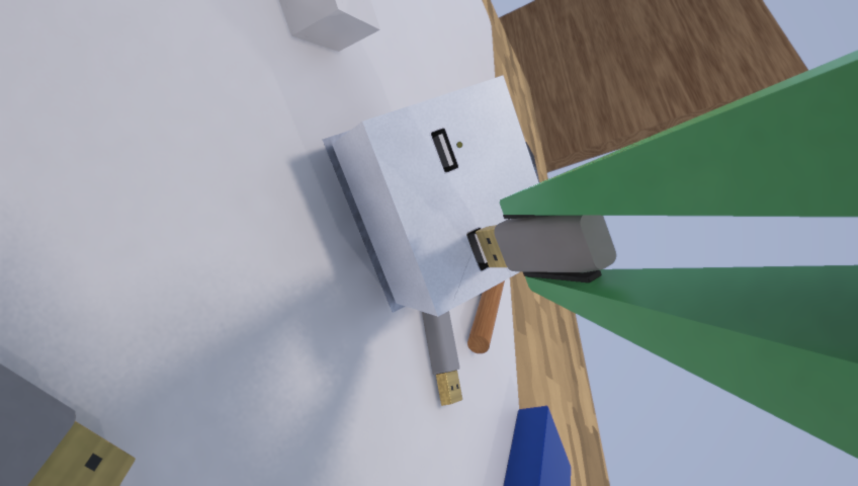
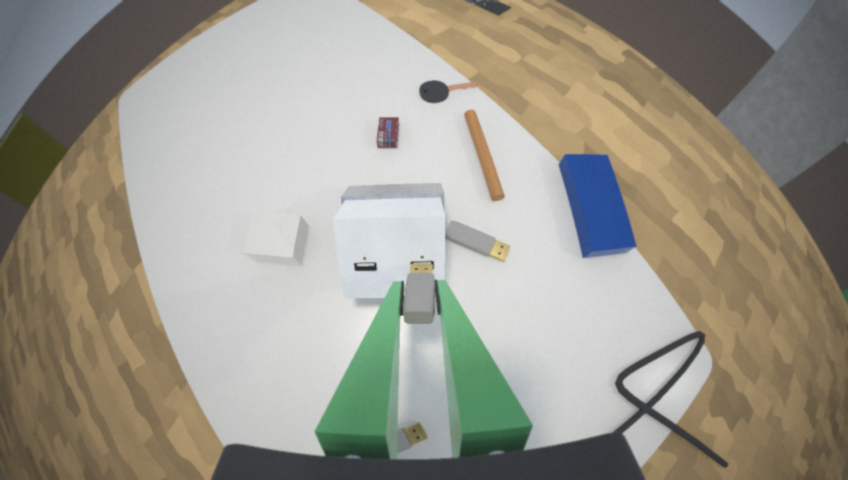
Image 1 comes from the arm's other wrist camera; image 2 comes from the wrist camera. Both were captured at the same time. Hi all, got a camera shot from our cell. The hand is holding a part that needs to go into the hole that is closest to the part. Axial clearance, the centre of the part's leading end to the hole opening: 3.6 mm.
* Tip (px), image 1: [487, 247]
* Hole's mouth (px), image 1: [480, 249]
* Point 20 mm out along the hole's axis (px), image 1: [519, 250]
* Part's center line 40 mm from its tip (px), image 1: [579, 240]
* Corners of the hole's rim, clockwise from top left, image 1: [466, 233], [480, 227], [493, 264], [480, 271]
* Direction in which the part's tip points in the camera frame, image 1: [-0.41, 0.05, 0.91]
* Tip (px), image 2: [421, 267]
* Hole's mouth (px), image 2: [422, 265]
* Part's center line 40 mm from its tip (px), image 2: [418, 310]
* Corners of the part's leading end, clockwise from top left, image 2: [410, 263], [432, 263], [432, 271], [410, 271]
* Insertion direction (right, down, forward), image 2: [-0.03, -0.40, 0.92]
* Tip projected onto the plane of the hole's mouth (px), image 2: [421, 264]
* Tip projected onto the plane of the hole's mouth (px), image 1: [481, 247]
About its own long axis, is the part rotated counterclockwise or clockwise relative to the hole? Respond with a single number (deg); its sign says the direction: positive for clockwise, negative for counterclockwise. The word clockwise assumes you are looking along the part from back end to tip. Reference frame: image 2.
0
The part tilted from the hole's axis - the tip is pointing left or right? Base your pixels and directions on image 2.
Right
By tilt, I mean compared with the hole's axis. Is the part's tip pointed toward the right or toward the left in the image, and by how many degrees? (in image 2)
Toward the right, 3°
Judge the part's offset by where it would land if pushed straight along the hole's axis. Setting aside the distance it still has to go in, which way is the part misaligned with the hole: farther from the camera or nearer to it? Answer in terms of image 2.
Nearer
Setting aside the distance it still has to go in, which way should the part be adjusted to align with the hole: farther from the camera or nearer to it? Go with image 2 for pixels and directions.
Farther
